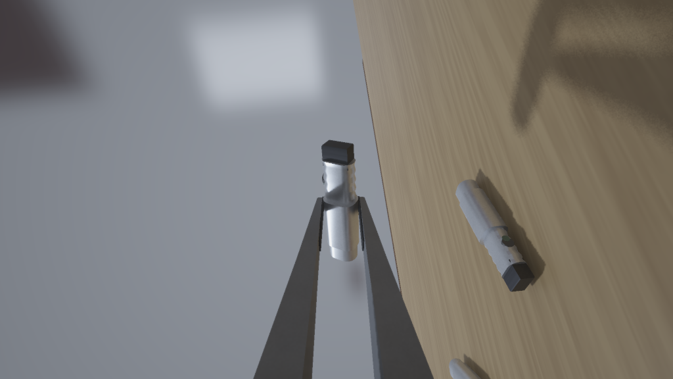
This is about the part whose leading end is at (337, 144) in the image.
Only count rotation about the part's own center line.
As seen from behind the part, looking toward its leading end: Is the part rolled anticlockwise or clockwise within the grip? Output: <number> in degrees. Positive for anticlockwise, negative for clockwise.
28
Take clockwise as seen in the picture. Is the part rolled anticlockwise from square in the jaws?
No
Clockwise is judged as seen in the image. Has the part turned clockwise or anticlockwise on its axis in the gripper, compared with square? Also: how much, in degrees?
28° clockwise
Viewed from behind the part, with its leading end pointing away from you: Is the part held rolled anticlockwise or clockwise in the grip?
Anticlockwise
